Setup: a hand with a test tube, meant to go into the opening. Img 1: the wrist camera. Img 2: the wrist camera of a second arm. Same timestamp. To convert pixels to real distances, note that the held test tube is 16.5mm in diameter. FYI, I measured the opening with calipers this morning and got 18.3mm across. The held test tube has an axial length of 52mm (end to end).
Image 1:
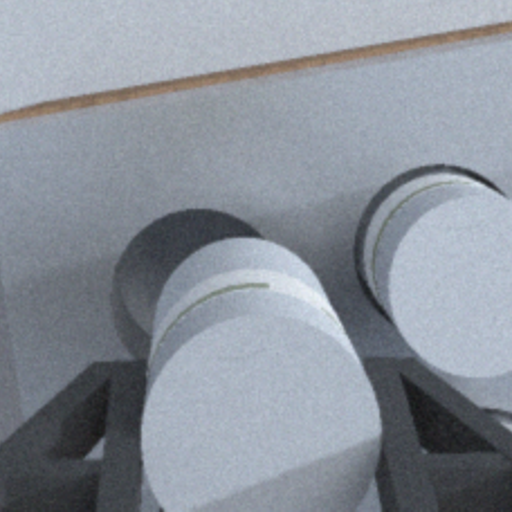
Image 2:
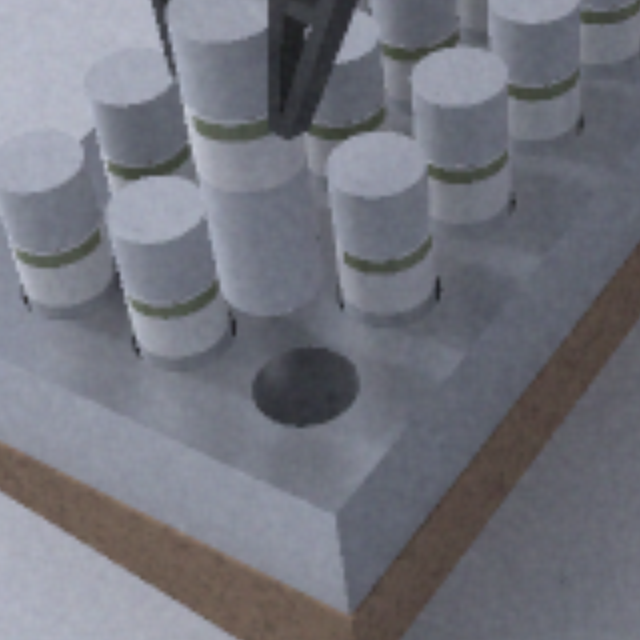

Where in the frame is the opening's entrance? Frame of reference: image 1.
(198, 296)

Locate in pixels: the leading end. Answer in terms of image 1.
(242, 325)

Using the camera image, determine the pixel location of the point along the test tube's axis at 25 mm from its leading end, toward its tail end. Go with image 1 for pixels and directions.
(250, 369)

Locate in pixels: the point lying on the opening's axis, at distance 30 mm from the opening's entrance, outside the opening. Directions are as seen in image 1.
(199, 341)

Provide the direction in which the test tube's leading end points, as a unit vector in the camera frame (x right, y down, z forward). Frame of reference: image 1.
[-0.08, 0.08, 0.99]

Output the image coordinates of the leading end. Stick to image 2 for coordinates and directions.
(272, 283)

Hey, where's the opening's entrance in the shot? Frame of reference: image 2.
(305, 386)

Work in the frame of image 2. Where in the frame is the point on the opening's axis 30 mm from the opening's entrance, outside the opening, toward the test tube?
(285, 254)

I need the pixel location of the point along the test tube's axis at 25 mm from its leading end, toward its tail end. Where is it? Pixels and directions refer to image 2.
(251, 161)

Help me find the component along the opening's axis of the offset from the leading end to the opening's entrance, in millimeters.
21.6 mm

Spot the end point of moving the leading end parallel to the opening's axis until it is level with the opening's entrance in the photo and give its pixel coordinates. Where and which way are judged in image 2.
(288, 375)

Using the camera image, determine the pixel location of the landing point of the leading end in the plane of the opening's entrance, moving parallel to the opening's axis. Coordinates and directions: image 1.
(236, 294)

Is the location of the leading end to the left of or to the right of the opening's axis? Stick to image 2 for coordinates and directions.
Left
